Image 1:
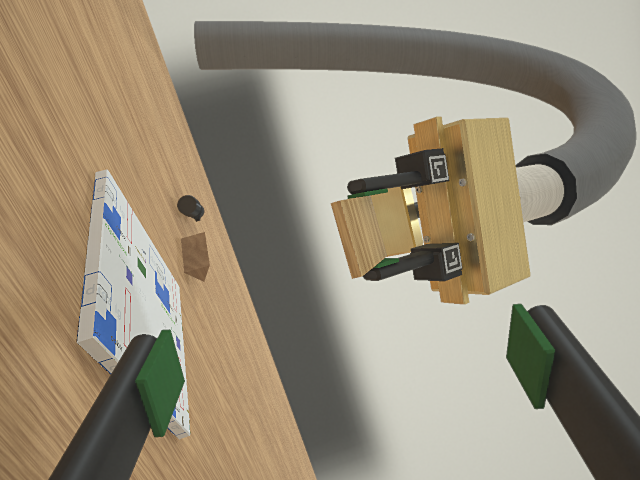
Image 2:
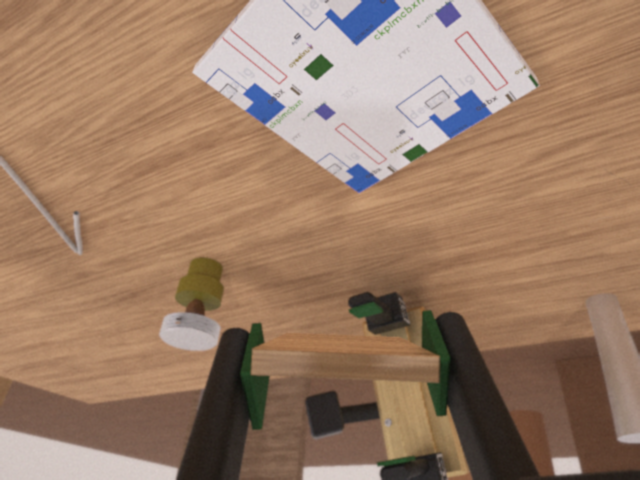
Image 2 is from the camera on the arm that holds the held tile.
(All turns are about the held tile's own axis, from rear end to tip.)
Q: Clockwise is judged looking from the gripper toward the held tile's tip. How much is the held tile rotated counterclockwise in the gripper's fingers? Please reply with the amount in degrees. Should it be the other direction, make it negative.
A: -6
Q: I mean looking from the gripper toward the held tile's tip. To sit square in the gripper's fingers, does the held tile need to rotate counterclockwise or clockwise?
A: Counterclockwise
